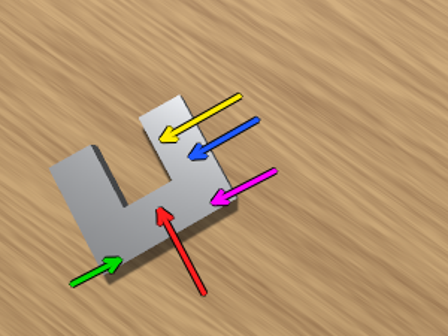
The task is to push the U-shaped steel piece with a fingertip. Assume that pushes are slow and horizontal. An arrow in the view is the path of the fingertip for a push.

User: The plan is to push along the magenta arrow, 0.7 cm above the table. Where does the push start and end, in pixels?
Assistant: From (274, 170) to (213, 202)

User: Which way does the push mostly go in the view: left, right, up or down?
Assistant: left

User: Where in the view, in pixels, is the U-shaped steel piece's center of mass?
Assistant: (147, 188)

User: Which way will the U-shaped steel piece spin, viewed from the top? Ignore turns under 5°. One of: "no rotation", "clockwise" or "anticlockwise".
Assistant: clockwise
